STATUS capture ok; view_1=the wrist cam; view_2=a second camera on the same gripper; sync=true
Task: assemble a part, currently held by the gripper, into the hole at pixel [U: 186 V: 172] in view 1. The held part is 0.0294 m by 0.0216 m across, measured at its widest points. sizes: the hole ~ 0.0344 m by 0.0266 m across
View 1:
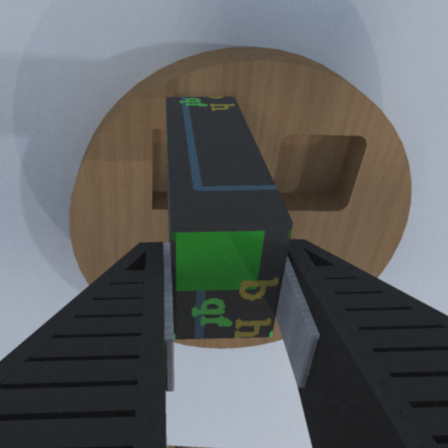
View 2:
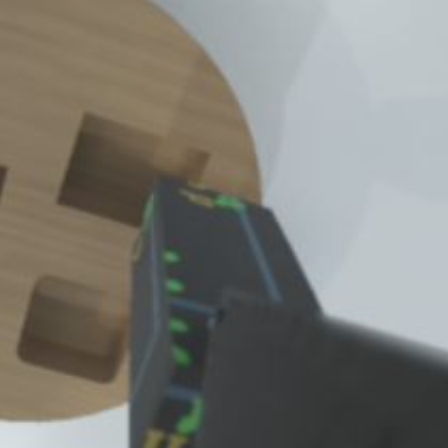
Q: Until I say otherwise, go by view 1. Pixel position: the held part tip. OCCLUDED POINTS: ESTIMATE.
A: (198, 139)

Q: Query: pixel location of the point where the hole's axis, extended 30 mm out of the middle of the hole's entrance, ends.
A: (191, 213)

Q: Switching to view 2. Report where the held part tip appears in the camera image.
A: (201, 228)

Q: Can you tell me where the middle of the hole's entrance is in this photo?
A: (131, 178)

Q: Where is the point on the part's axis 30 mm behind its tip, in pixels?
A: (214, 286)

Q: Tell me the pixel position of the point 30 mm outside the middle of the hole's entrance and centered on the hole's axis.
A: (129, 221)

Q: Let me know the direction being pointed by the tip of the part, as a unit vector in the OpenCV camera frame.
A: [-0.03, -0.58, 0.82]

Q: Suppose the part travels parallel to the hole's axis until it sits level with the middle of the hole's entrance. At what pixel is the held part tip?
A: (196, 208)

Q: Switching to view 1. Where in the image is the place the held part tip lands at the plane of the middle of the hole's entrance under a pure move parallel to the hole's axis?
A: (195, 124)

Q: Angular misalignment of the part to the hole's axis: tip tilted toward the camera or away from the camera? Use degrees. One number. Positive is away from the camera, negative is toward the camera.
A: 0.0

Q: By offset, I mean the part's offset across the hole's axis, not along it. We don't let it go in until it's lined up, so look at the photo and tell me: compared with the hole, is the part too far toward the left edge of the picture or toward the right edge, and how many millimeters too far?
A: Toward the right edge, 6 mm

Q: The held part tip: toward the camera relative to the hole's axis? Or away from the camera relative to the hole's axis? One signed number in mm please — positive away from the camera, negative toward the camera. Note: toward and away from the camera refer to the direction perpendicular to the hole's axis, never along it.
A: -18

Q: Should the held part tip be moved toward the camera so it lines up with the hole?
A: No

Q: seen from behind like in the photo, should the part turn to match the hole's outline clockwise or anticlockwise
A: clockwise

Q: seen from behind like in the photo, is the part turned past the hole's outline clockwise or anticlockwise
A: anticlockwise

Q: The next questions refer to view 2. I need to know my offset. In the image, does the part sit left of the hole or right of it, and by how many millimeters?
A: Right of it, 16 mm
